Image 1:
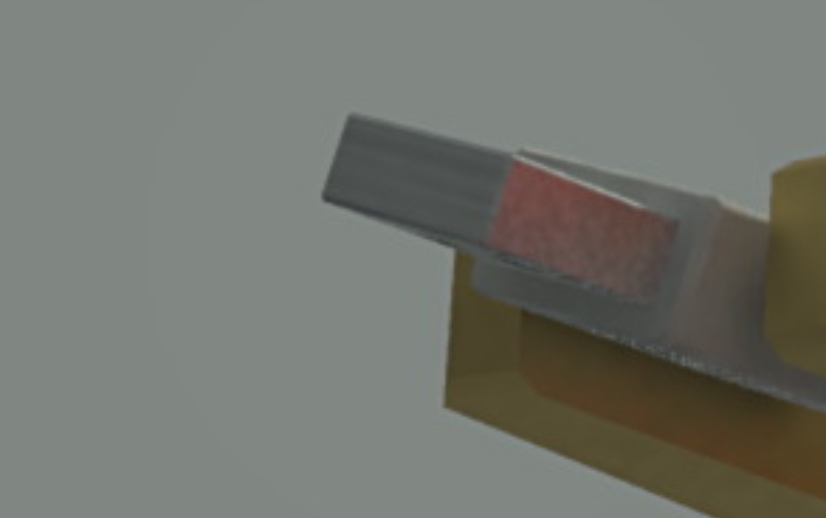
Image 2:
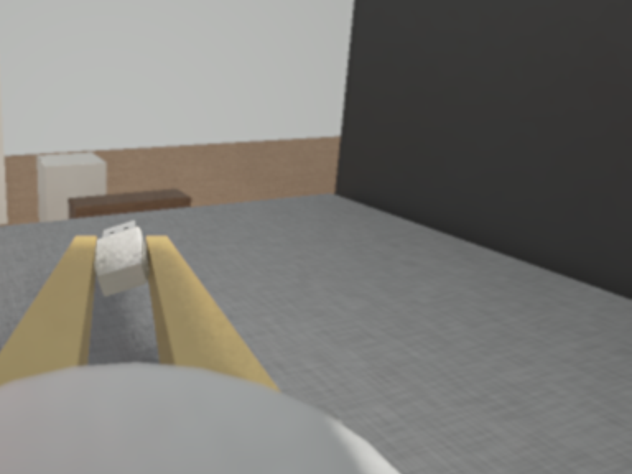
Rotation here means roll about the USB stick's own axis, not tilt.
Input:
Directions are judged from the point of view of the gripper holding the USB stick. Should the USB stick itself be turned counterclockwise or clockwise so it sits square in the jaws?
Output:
Clockwise
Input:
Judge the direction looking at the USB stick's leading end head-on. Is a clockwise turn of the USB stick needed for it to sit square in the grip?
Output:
No
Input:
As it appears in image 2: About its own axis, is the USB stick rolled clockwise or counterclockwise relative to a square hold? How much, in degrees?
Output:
19° counterclockwise
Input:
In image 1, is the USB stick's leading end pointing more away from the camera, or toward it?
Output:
Toward
